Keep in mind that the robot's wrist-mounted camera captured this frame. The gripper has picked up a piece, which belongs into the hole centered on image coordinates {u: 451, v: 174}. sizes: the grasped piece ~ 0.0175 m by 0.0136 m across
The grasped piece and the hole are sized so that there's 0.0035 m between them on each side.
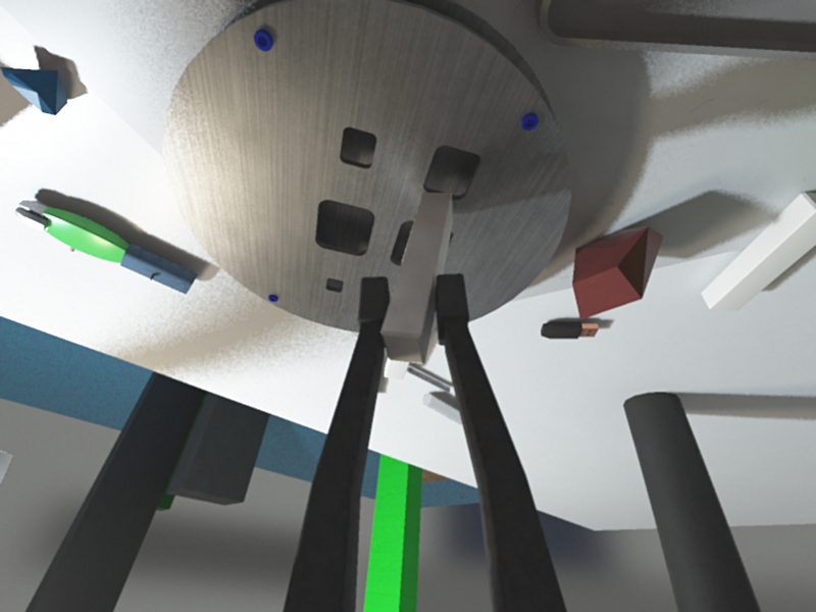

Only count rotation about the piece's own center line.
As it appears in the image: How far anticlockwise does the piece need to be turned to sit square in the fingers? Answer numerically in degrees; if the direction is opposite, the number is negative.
-4.4
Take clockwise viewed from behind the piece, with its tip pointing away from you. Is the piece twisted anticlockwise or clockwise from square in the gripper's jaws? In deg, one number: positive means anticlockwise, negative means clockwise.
4.4
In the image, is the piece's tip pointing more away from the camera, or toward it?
away
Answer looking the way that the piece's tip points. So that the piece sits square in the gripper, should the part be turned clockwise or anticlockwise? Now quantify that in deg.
clockwise, 4.4°
